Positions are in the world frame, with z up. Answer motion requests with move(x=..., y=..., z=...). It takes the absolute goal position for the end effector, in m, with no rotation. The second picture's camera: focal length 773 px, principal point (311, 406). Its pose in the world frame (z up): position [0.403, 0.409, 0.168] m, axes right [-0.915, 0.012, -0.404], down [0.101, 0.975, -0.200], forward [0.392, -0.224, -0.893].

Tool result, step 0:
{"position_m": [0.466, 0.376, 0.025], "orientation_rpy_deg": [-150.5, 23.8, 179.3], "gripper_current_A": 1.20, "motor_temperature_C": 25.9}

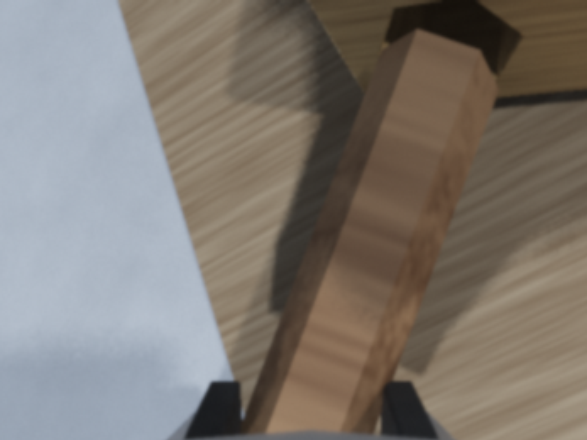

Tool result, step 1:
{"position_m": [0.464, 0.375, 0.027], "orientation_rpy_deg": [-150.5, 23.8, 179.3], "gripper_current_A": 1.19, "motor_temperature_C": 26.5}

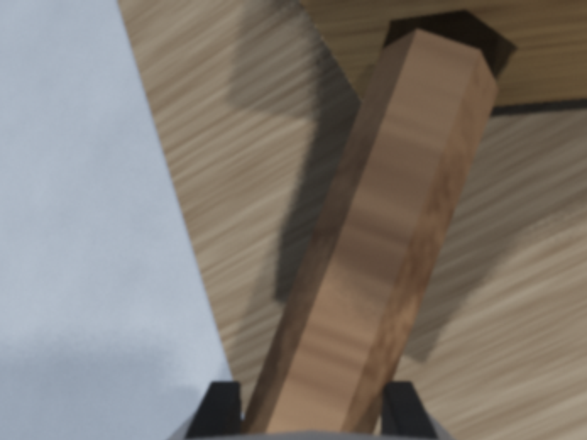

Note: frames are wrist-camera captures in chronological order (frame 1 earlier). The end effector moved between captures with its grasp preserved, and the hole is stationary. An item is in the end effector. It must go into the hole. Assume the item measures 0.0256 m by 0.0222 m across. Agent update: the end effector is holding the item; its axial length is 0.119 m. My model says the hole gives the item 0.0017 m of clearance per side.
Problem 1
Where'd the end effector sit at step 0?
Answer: [0.466, 0.376, 0.025]

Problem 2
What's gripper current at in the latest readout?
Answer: 1.19 A

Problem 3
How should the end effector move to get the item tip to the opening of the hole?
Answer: move(x=0.463, y=0.371, z=0.026)
